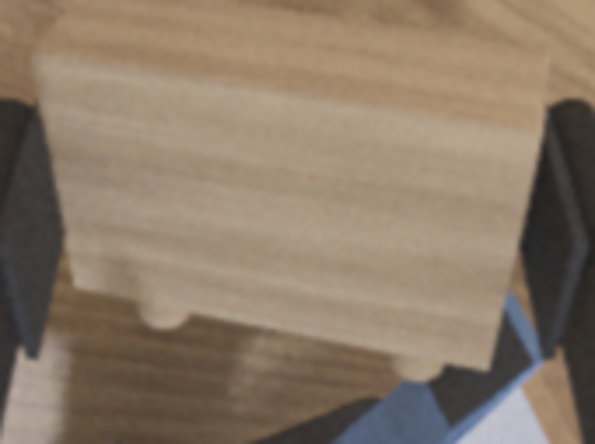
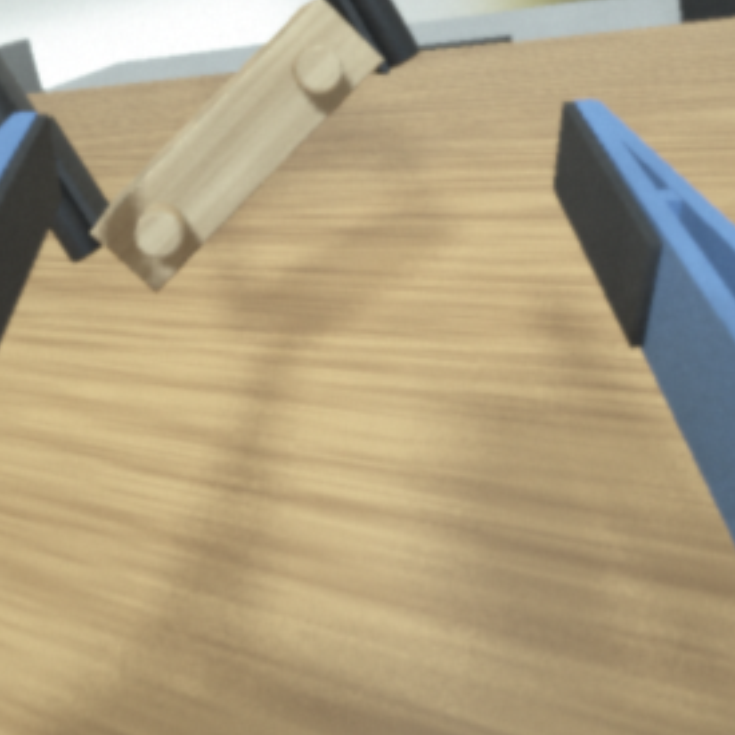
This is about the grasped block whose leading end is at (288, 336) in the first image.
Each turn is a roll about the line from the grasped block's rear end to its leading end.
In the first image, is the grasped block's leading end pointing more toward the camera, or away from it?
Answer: Away
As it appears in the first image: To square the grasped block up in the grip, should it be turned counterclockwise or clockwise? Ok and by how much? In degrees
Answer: Counterclockwise, 14°
